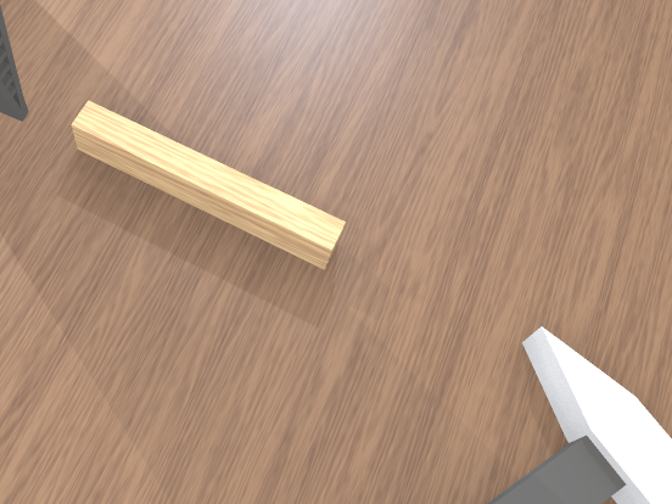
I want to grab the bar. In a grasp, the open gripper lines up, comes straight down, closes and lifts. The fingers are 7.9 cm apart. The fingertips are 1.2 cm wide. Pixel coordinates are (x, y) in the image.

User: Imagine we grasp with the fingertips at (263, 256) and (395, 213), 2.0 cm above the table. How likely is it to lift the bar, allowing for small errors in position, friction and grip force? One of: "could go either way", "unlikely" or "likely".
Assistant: could go either way
